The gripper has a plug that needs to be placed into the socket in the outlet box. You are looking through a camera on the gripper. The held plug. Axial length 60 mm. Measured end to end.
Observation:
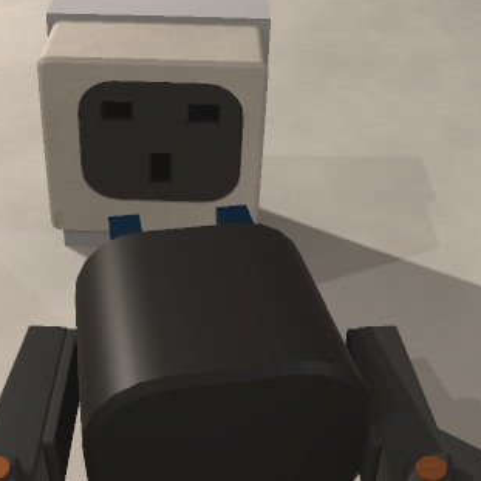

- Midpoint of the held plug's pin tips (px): (179, 256)
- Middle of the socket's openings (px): (160, 145)
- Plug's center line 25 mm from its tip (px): (197, 328)
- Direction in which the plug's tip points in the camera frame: [-0.17, -0.33, 0.93]
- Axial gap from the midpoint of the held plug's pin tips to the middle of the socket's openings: 45.1 mm
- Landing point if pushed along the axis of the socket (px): (185, 142)

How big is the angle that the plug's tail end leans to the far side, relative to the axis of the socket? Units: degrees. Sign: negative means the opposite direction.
-8

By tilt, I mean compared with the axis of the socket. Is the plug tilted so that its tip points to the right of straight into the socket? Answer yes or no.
no

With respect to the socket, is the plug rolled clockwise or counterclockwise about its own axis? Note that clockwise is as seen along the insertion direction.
Counterclockwise

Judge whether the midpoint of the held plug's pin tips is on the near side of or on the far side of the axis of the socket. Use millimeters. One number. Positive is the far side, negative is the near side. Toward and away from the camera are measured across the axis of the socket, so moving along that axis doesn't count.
-1.6
